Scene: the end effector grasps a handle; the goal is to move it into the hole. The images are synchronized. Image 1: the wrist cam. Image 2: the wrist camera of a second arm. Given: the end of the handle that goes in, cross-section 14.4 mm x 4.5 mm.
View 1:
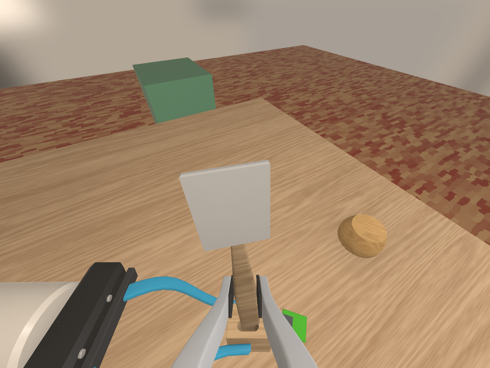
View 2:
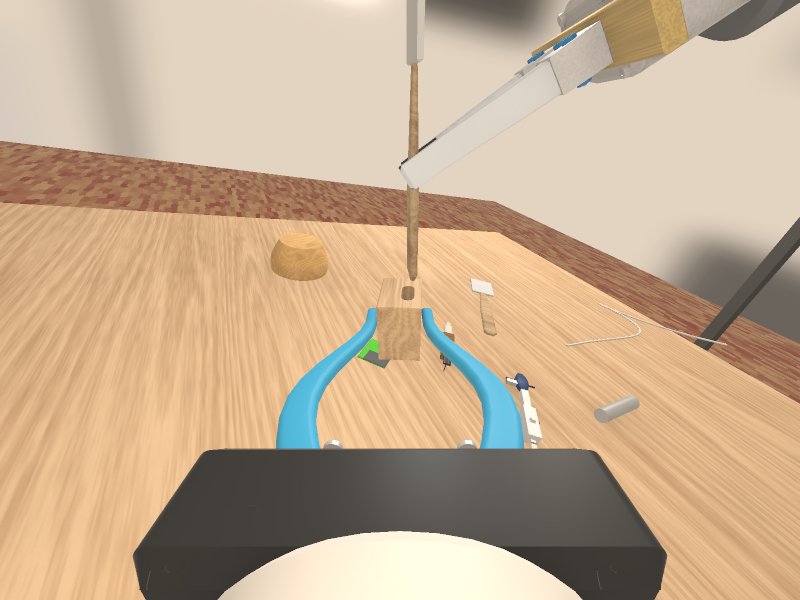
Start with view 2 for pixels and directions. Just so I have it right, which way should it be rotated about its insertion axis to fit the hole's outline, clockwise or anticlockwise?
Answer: Clockwise
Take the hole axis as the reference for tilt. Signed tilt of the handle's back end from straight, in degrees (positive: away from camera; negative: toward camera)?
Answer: -4°
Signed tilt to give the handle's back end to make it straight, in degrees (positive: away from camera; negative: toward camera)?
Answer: +4°
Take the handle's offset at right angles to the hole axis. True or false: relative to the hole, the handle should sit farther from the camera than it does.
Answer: False
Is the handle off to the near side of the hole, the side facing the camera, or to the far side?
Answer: far
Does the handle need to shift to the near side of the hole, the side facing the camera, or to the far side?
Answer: near
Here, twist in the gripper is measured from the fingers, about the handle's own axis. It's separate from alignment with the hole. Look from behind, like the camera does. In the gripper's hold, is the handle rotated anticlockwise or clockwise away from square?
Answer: It's rotated anticlockwise by 10 degrees.
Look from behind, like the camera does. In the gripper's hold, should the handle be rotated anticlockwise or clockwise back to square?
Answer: It should be rotated clockwise by 10 degrees.
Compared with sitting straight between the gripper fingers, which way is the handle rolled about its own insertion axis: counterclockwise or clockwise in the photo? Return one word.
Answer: counterclockwise
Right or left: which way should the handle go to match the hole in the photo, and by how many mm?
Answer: Left, 2.2 mm
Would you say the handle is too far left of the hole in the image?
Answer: No
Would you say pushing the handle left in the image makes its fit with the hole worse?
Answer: No
